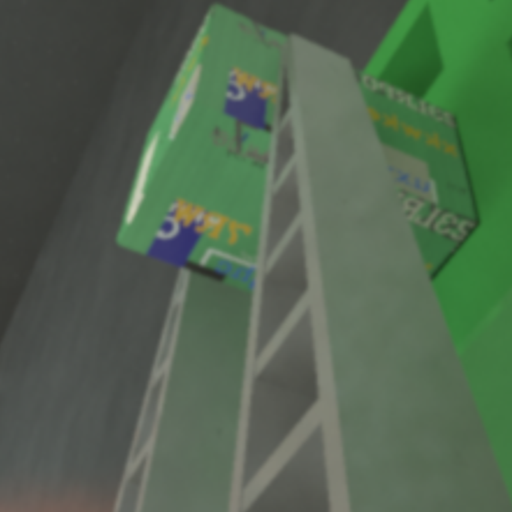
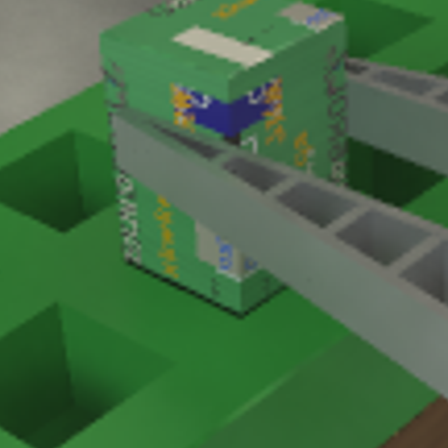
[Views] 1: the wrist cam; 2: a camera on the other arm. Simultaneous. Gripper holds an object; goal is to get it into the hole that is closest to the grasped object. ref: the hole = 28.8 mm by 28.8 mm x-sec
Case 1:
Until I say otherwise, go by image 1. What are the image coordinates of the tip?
(418, 223)
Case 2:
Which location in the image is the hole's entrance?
(418, 224)
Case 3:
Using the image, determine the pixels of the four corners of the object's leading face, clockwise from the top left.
(452, 117), (477, 222), (380, 336), (372, 224)
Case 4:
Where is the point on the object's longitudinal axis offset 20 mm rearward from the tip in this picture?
(310, 179)
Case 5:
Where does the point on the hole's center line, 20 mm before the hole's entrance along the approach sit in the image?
(311, 180)
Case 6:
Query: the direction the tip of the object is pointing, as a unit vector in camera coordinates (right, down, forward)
[0.88, 0.38, 0.28]
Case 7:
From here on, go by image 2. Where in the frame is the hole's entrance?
(235, 252)
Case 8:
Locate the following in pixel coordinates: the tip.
(236, 250)
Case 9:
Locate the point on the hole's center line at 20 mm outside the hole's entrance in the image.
(228, 154)
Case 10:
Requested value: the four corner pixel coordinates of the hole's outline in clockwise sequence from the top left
(120, 261), (229, 193), (349, 244), (241, 319)
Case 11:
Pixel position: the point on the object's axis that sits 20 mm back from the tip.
(230, 153)
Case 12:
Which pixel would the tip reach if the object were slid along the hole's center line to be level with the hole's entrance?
(236, 251)
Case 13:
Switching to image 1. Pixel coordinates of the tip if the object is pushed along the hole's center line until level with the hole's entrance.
(419, 224)
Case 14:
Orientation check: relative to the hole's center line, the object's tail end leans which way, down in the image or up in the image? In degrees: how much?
0.2° up
